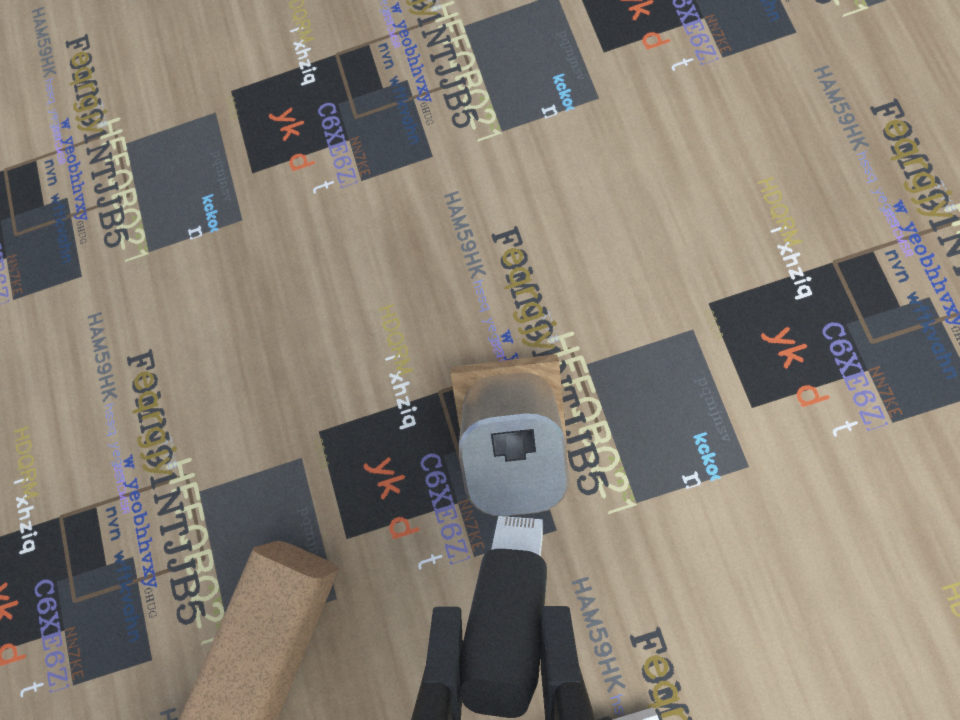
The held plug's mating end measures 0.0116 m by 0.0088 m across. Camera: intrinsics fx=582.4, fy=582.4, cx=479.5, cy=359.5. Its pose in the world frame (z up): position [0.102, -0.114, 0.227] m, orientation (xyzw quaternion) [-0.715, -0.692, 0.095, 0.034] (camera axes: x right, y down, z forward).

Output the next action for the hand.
Swing the held plug's rear end 8 deg right, pivoting on its tip. Roll it 6 deg counterclockwise, as seen from its rear end. Shift the held plug 8.1 mm toward the camera. Then slide it straight in.

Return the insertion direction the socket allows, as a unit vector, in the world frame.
[-0.52, -0.04, -0.85]

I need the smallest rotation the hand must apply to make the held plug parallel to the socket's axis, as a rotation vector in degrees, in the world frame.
[-7, -1, 4]

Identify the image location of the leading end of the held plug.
(520, 527)

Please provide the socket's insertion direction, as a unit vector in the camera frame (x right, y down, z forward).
[0.02, -0.36, 0.93]

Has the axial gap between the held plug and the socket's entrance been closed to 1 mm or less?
no

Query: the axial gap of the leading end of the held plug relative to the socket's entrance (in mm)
30.8 mm

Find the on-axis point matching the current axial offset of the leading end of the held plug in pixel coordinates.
(517, 501)

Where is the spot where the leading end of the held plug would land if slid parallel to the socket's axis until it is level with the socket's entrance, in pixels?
(516, 465)

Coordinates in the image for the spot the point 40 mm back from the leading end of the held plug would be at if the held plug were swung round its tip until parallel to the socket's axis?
(529, 652)

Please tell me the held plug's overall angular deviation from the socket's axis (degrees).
8 deg
